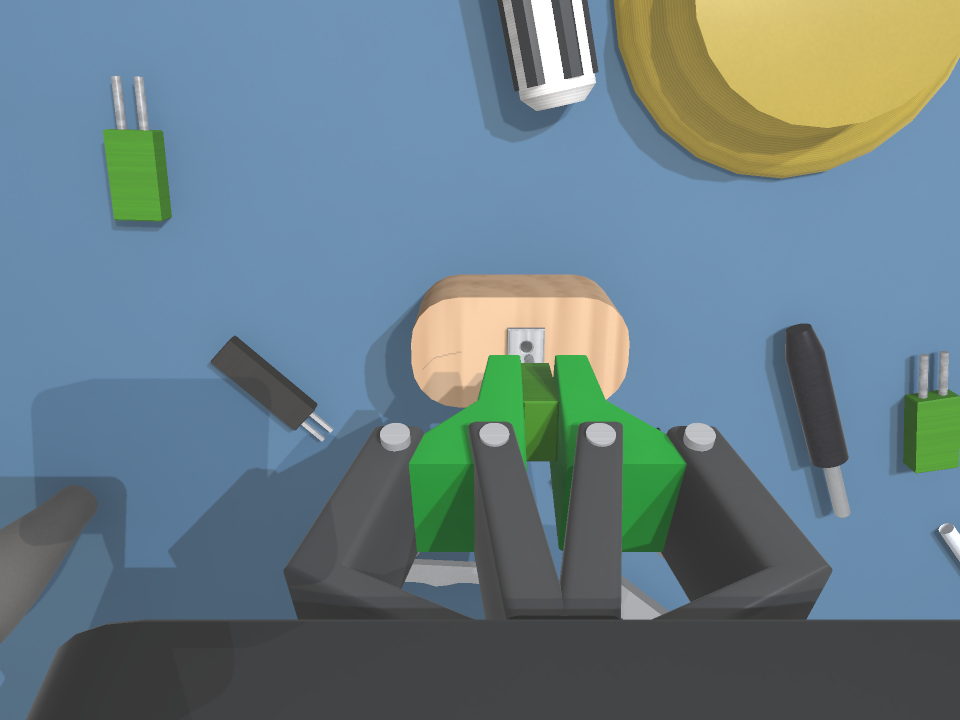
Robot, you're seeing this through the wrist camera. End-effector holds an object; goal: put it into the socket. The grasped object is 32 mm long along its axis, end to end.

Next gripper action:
It's lined up and straight, so guide it straight in.
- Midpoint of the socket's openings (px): (526, 358)
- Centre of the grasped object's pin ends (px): (528, 370)
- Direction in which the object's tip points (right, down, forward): [0.00, -0.32, 0.95]
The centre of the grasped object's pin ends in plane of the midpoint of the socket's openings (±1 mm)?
No
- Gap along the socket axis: 9 mm
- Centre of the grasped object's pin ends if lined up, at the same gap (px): (528, 371)
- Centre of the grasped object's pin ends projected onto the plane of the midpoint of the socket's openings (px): (526, 357)
